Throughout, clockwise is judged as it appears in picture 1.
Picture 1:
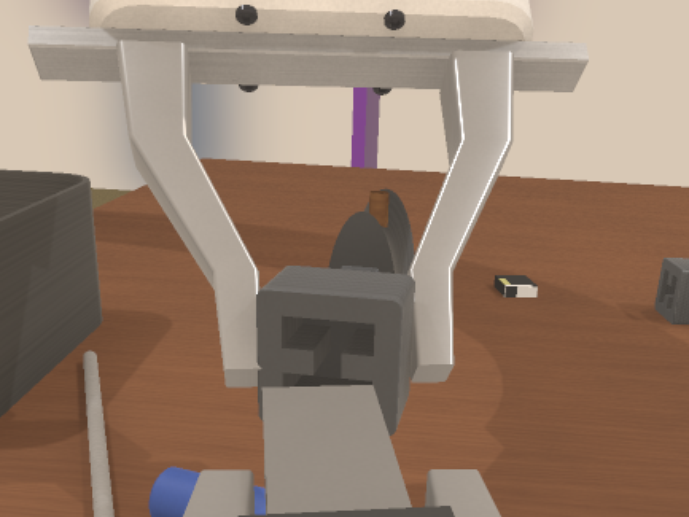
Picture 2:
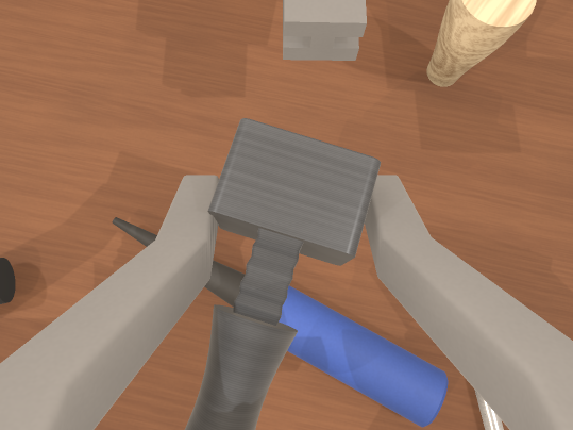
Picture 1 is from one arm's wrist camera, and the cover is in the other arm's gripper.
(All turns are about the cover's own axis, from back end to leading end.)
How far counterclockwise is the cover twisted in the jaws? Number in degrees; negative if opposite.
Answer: 0
